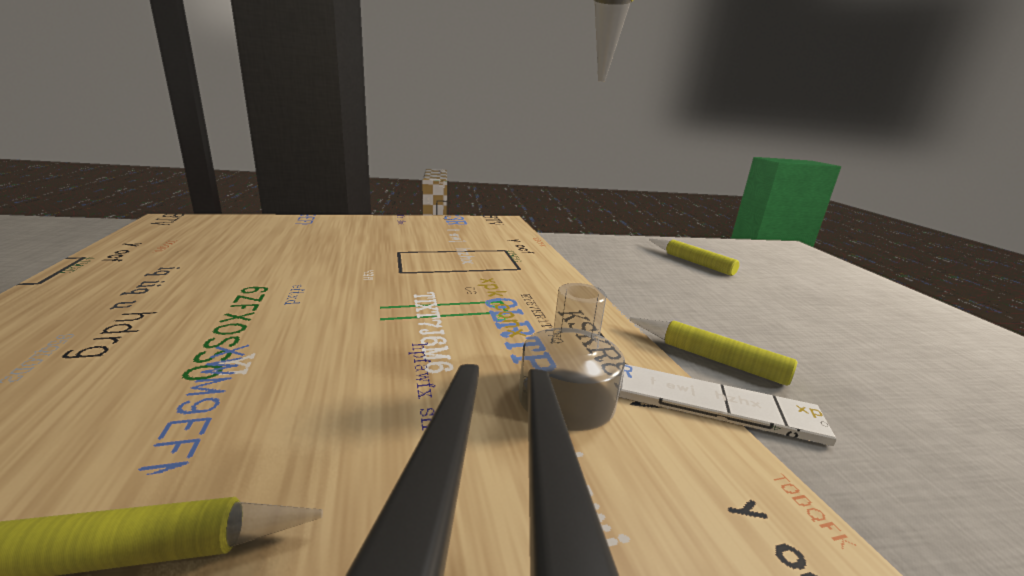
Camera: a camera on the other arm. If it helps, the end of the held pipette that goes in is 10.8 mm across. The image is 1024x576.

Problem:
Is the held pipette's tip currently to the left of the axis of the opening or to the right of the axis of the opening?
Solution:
left
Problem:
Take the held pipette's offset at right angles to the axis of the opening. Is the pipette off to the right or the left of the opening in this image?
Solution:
The left
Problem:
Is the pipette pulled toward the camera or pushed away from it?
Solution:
pulled
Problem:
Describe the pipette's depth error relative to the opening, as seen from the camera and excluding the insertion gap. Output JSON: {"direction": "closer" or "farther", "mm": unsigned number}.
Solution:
{"direction": "closer", "mm": 5}
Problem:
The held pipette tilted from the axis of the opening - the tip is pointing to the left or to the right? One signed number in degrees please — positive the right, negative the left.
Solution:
0
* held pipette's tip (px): x=601, y=81
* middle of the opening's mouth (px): x=582, y=291
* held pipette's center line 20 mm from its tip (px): x=611, y=9
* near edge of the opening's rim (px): x=581, y=298
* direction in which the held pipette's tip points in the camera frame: [-0.07, 0.92, 0.38]
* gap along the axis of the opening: 75 mm
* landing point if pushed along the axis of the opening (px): x=571, y=296
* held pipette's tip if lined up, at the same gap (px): x=612, y=83
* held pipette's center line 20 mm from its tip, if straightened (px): x=611, y=9
